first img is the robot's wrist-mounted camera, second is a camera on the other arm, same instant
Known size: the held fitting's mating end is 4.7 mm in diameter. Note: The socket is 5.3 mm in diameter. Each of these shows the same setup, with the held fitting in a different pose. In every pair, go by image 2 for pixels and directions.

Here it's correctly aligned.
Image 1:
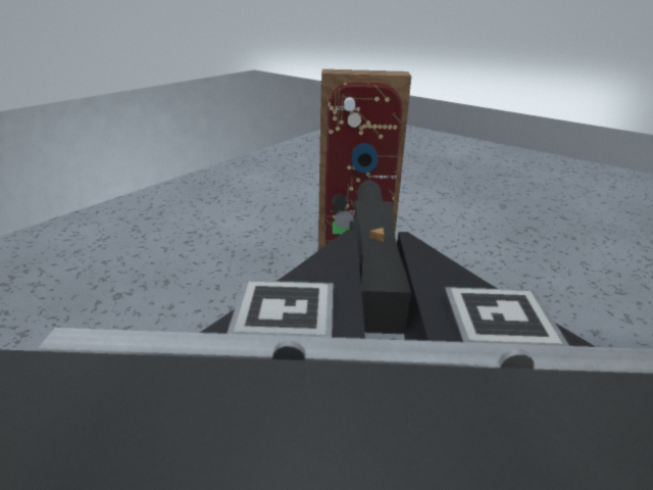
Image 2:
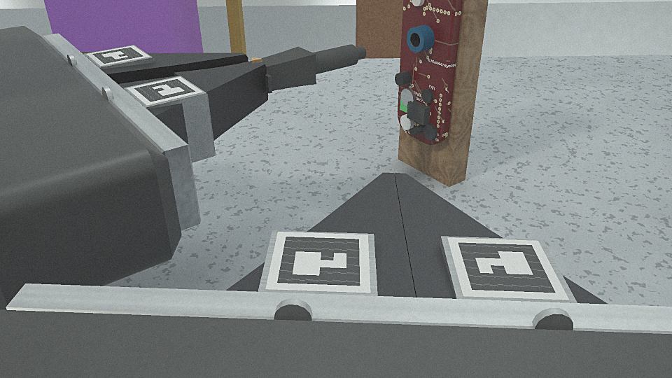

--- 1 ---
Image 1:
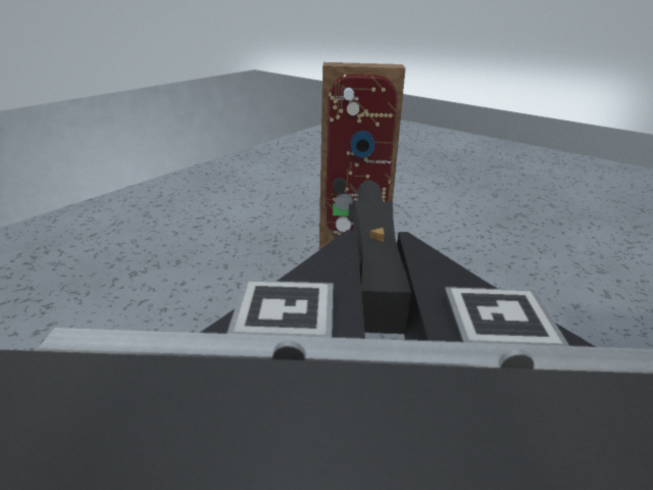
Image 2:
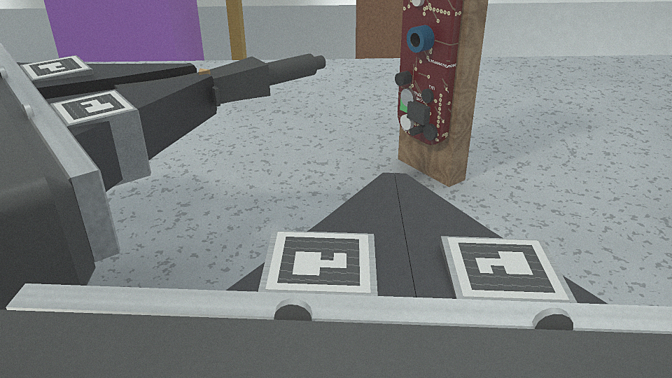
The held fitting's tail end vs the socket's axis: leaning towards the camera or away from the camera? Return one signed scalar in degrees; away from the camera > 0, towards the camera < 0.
0
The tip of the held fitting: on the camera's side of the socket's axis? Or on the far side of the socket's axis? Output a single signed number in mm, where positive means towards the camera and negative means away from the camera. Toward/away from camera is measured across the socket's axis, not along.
0
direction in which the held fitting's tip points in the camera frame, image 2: [0.80, -0.31, 0.51]

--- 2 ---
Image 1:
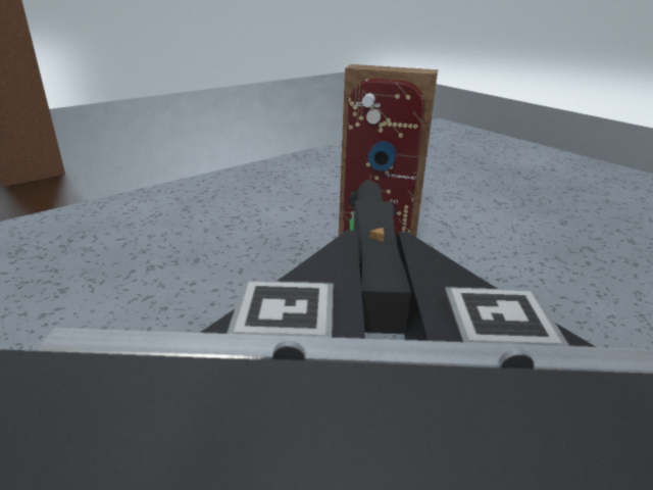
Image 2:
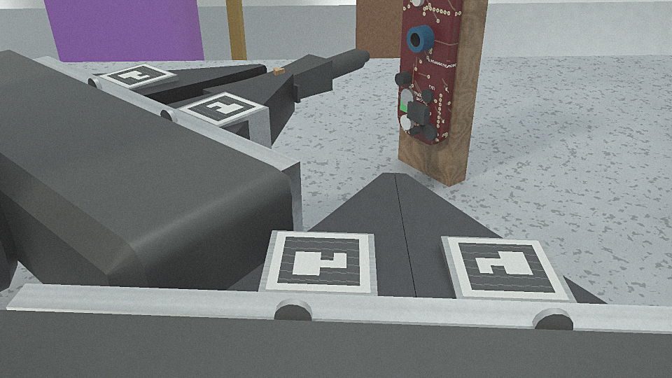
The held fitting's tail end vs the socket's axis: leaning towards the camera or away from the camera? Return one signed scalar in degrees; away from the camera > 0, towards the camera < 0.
-12
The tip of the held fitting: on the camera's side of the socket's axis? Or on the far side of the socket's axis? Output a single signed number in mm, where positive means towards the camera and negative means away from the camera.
-1
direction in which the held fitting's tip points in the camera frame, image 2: [0.65, -0.39, 0.65]

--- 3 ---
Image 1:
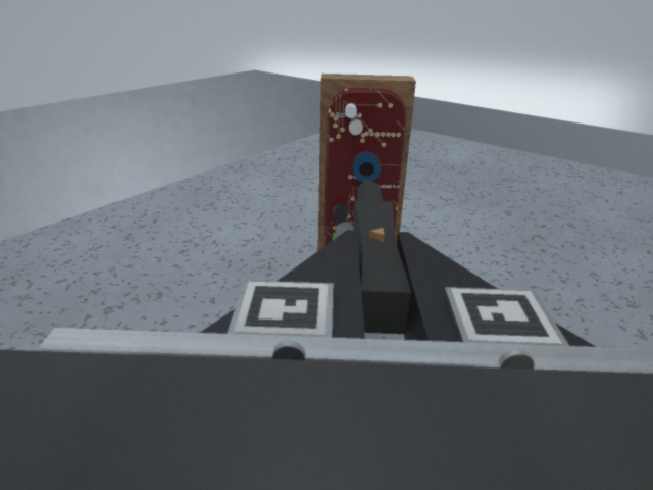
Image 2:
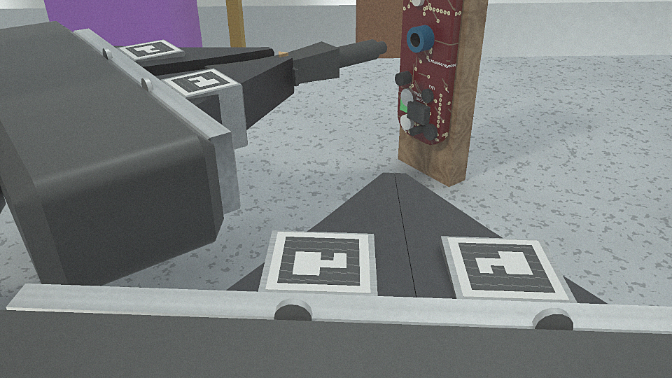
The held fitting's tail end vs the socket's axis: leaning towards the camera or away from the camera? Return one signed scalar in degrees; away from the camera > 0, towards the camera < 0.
0
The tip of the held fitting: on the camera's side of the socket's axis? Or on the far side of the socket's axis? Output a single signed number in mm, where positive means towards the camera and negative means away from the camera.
0
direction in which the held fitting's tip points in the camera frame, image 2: [0.80, -0.31, 0.51]
